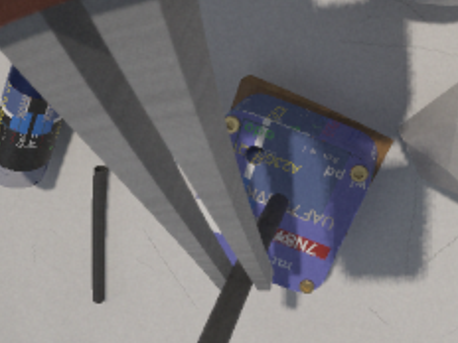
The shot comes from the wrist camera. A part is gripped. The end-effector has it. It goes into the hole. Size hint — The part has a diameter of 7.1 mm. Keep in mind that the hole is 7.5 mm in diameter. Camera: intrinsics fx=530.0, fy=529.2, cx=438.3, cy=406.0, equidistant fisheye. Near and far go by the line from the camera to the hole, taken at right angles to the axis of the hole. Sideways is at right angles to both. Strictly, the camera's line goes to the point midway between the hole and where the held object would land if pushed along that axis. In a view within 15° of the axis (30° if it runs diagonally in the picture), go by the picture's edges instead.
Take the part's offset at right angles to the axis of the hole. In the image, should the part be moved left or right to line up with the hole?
Left
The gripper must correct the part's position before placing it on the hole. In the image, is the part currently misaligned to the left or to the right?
To the right
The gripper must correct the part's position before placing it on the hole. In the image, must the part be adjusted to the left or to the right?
To the left
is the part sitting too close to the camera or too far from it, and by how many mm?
too far from the camera, 4.9 mm
